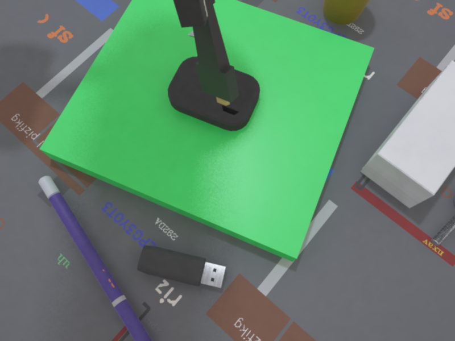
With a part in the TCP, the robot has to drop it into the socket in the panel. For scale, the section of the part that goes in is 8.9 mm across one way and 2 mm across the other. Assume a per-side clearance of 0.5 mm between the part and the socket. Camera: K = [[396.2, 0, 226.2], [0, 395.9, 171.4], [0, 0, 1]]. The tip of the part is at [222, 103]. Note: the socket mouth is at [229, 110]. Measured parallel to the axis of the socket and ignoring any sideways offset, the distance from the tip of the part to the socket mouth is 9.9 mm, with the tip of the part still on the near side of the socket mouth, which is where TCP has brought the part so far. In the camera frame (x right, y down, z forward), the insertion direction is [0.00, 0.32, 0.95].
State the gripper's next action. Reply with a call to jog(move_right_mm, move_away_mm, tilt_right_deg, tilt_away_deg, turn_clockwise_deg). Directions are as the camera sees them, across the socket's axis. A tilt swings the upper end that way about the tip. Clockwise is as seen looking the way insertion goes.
jog(3.9, 0.3, 9, -23, -14)
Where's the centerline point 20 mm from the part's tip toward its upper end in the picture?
[216, 73]
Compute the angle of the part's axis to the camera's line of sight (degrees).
52
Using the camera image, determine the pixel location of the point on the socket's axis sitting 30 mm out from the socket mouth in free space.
[229, 83]
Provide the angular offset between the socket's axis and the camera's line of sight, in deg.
27
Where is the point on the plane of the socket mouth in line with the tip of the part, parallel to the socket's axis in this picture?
[222, 111]
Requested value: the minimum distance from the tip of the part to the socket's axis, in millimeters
3.9
